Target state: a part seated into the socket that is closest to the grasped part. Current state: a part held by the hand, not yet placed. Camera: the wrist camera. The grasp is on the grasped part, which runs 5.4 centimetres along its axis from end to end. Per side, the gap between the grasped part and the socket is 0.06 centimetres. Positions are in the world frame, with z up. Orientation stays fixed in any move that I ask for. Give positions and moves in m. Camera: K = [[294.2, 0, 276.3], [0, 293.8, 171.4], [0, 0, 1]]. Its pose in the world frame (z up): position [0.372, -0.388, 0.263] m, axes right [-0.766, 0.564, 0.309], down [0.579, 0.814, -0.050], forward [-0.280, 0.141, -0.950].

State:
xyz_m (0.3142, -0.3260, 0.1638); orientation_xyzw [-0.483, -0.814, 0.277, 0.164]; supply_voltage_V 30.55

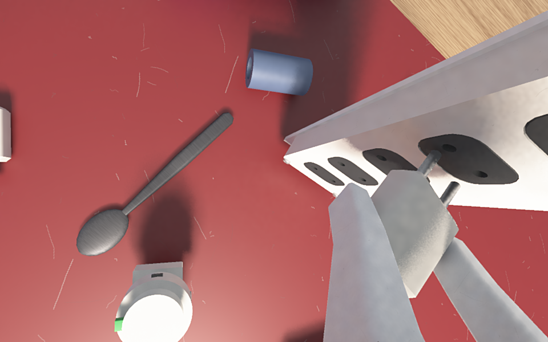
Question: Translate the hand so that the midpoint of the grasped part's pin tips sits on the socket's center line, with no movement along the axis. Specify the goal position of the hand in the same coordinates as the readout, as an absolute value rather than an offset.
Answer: (0.3141, -0.3258, 0.1707)
